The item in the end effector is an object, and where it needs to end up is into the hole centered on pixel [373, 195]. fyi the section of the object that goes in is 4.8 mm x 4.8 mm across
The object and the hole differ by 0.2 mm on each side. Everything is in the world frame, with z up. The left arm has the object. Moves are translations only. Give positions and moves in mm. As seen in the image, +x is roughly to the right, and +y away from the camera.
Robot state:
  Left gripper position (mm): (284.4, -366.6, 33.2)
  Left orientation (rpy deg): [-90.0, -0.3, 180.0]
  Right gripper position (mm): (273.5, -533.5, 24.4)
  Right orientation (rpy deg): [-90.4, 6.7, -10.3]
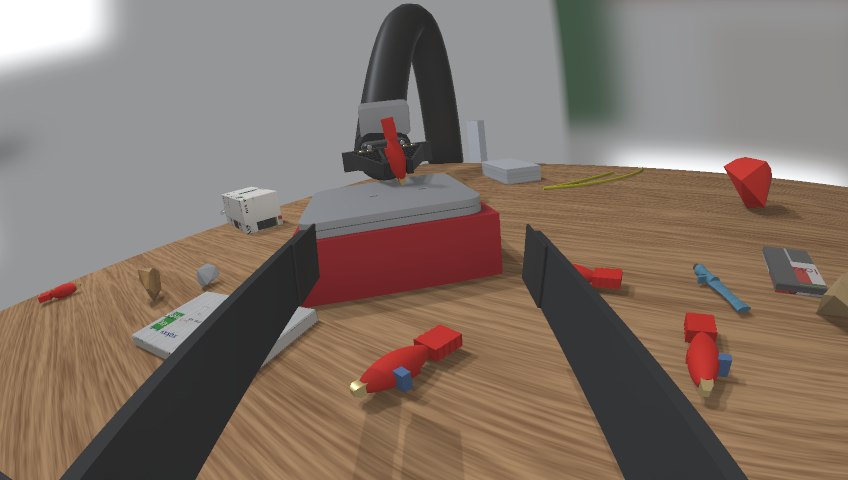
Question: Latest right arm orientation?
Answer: [-90.4, 6.7, -10.3]
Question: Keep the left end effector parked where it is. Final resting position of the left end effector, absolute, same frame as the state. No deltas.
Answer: (284.4, -366.6, 33.2)
